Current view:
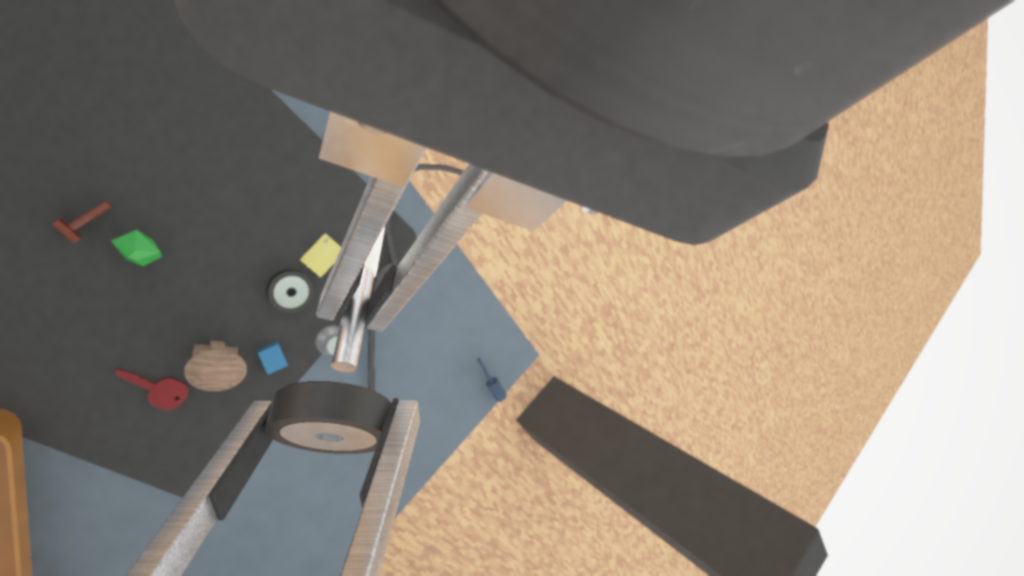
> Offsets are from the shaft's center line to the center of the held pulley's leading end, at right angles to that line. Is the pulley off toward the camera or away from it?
away
